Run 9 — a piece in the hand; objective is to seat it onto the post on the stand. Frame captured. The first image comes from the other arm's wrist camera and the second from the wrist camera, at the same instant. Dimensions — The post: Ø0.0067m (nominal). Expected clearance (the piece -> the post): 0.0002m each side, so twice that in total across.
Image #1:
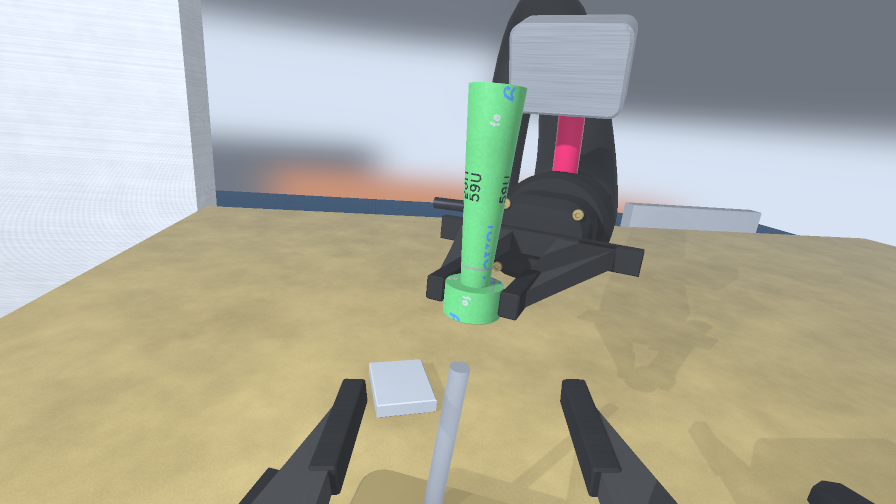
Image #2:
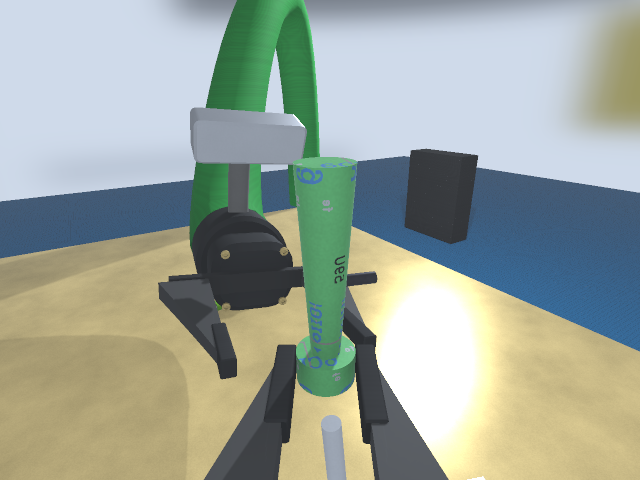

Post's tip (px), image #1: (460, 367)
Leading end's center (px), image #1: (471, 312)
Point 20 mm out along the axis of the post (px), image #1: (471, 311)
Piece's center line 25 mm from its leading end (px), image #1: (480, 233)
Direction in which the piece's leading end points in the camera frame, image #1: [-0.10, 0.95, 0.29]
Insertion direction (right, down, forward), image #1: [-0.17, 0.93, 0.31]
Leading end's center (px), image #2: (325, 375)
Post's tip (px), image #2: (331, 423)
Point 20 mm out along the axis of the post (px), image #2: (326, 374)
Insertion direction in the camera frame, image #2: [0.09, 0.92, 0.38]
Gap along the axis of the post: 19.6 mm
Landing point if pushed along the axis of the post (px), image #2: (330, 423)
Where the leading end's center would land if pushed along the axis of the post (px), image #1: (460, 367)
